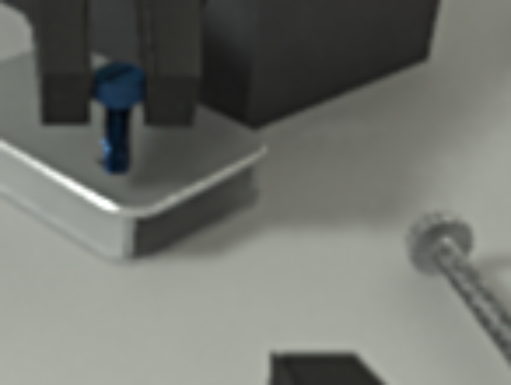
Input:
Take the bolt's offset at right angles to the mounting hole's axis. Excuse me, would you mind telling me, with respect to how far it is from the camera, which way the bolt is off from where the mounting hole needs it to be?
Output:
Too near the camera
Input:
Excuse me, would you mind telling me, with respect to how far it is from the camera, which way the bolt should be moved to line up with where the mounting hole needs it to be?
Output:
Farther from the camera
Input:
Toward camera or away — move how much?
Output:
11.4 mm away from the camera.
